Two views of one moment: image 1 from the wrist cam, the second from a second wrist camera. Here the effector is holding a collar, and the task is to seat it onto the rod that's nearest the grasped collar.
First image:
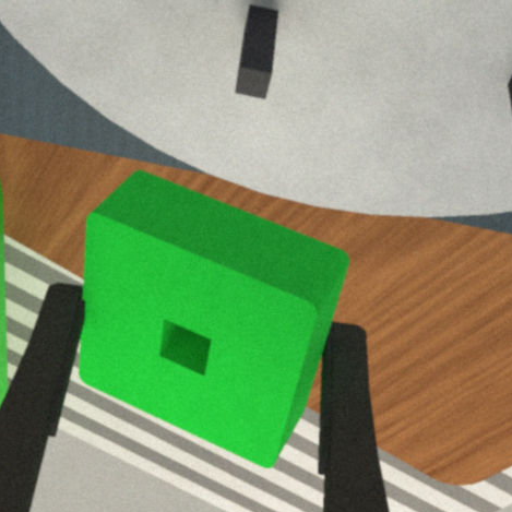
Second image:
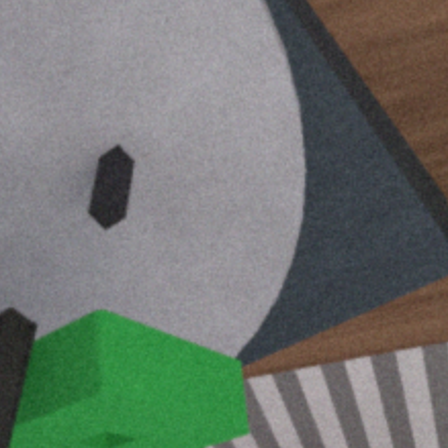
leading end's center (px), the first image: (223, 297)
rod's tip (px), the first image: (253, 83)
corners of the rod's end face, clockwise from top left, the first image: (240, 67), (272, 73), (265, 99), (234, 93)
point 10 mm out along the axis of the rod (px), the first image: (249, 115)
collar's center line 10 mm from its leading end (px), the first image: (196, 332)
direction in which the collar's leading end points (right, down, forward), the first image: [0.44, -0.57, 0.70]
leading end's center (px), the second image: (102, 368)
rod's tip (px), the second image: (106, 215)
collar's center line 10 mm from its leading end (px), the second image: (105, 420)
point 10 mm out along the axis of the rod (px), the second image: (101, 243)
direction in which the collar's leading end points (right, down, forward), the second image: [-0.06, -0.94, 0.34]
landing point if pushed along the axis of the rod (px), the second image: (128, 201)
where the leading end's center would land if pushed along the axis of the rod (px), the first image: (247, 109)
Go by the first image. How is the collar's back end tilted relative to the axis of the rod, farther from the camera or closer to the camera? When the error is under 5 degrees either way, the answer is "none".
closer
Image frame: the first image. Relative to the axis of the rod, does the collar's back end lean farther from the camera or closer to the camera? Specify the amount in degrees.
9 degrees closer
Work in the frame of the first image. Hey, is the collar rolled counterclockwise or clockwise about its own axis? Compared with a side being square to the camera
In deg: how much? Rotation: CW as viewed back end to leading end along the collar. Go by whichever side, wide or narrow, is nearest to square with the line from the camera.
20 degrees counterclockwise
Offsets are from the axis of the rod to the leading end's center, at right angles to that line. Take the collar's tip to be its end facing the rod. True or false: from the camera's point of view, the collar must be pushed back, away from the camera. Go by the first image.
False
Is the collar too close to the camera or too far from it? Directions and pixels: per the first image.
Too far
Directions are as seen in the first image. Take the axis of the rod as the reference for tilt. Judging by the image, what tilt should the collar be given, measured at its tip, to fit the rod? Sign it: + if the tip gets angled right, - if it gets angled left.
-21°
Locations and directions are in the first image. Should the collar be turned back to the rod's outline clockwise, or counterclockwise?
clockwise
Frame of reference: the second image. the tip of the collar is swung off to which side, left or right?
left
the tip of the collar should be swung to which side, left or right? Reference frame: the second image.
right
